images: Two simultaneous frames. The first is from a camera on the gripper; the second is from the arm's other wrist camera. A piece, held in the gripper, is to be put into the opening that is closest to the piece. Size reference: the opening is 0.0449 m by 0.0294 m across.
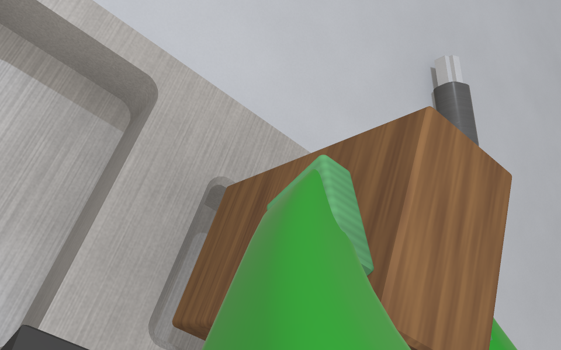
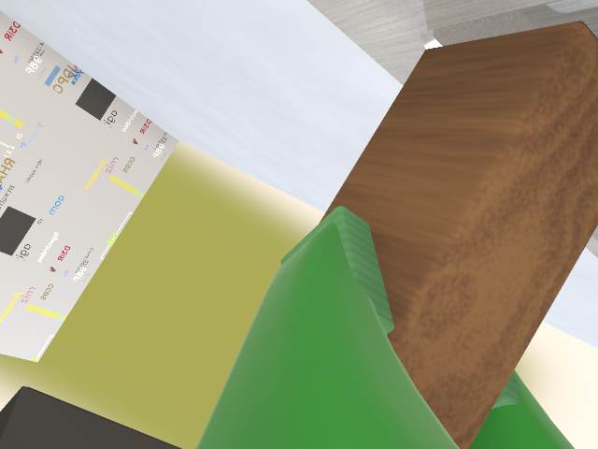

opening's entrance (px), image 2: (542, 73)
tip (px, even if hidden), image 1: (237, 270)
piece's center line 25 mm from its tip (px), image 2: (465, 185)
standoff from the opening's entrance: 1.1 mm
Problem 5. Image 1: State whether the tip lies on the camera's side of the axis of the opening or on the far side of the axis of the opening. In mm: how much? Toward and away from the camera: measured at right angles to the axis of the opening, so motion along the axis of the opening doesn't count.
1.5 mm to the far side
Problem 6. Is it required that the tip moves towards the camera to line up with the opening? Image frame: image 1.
yes
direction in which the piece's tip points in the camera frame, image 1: [-0.57, 0.22, 0.79]
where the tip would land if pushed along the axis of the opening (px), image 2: (534, 71)
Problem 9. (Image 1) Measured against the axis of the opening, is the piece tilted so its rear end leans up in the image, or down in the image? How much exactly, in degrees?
0°
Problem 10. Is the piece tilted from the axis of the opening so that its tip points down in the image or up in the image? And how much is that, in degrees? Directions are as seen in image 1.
0°
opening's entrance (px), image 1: (231, 274)
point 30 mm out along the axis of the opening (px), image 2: (463, 206)
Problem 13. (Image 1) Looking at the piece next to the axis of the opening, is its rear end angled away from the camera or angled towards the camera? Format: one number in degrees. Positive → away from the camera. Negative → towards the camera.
0
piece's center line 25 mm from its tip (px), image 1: (291, 262)
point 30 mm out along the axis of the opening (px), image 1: (297, 265)
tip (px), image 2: (531, 76)
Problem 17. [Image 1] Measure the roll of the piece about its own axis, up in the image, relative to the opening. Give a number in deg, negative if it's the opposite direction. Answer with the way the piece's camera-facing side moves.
0
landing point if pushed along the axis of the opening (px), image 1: (235, 271)
